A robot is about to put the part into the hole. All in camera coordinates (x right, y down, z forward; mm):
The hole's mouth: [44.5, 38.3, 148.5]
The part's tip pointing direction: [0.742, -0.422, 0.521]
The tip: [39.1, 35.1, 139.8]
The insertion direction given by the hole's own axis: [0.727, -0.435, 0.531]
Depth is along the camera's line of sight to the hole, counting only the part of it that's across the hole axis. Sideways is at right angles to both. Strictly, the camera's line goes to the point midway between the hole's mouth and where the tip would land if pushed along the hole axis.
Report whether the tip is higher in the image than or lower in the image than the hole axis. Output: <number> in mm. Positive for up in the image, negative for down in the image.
2.5

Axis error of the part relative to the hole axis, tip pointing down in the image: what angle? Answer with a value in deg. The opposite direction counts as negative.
1

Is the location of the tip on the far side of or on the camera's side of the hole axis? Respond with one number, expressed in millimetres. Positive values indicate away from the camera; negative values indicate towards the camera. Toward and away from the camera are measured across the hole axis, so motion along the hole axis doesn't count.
-7.6
